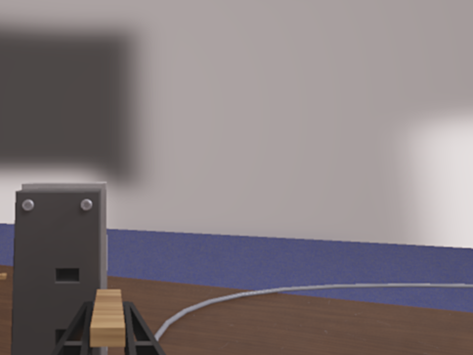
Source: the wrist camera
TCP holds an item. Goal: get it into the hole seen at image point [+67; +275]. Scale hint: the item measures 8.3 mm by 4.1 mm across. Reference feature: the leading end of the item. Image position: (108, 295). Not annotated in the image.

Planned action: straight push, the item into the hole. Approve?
Not yet. Tilt the item's back end 6° further from the camera, pivoting on its tip. Shift the item 16.6 mm to the left and 2.1 mm nearer to the camera. Then push it straight in.
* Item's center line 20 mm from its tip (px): (108, 308)
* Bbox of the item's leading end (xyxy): [97, 289, 120, 301]
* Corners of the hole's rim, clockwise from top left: (55, 268), (79, 268), (79, 281), (55, 282)
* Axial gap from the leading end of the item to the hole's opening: 6.9 mm
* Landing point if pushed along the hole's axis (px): (108, 289)
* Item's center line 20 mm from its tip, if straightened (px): (108, 316)
